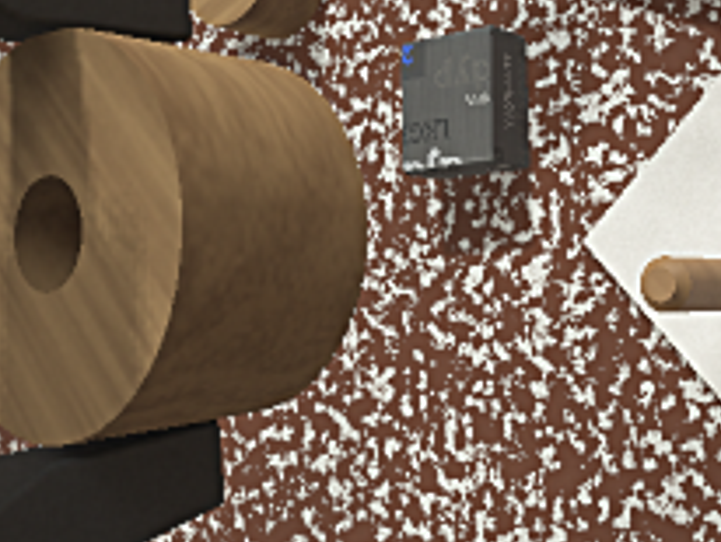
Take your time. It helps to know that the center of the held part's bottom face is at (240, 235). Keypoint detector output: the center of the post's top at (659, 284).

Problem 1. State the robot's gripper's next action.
Shift the held part 4.6 mm down in the image and 5.1 mm toward the camera. Then push it straight on.
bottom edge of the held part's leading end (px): (235, 411)
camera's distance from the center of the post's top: 17.4 cm
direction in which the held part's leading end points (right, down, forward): [0.54, 0.06, 0.84]
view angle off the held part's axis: 50 degrees
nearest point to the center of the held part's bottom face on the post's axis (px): (274, 283)
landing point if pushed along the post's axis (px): (632, 255)
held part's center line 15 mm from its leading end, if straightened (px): (106, 228)
